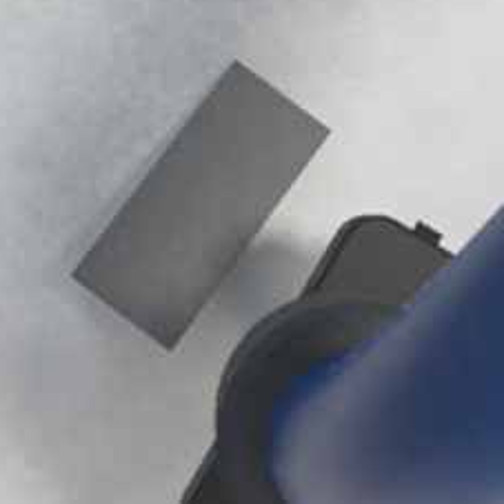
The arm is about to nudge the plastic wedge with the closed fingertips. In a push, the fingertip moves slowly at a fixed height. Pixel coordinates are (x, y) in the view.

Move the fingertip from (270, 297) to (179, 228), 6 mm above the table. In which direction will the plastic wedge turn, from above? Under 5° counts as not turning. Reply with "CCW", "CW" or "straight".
straight
